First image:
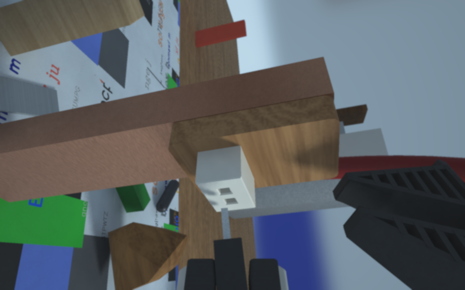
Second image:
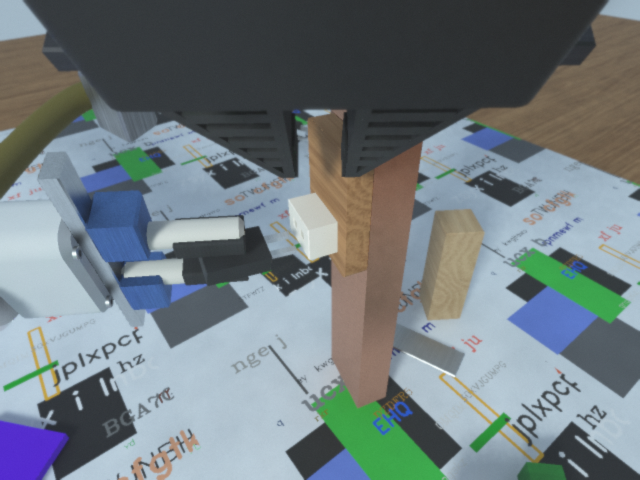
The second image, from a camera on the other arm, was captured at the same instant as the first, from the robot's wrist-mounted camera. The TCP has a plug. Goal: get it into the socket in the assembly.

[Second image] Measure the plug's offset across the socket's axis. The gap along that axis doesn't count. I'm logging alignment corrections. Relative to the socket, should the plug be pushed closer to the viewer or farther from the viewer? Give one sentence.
It should be pushed farther from the viewer.

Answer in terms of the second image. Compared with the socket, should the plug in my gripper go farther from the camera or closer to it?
It should go farther from the camera.

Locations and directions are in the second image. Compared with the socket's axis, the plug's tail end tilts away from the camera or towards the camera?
towards

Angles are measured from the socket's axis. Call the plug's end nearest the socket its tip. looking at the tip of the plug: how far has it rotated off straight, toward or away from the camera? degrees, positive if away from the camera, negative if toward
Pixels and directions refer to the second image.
+5.4°

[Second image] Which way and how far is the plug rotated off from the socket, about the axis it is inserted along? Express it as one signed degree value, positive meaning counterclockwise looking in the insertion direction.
-14.9°

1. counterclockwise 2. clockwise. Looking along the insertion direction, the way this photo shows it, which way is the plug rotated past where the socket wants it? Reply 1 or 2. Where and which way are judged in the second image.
2
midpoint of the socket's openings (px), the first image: [227, 196]
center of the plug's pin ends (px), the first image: [224, 213]
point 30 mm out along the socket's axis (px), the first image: [226, 286]
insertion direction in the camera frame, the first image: [0.00, -0.80, 0.60]
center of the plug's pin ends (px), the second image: [292, 242]
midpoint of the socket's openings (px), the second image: [298, 229]
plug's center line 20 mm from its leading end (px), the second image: [245, 252]
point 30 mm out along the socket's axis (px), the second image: [229, 247]
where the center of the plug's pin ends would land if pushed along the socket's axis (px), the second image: [302, 239]
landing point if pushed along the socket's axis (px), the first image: [224, 202]

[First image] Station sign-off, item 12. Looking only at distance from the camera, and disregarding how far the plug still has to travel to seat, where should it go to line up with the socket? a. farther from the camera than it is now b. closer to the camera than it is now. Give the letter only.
b

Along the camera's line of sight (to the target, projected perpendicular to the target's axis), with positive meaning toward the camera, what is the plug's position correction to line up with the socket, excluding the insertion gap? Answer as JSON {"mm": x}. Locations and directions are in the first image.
{"mm": 4.8}
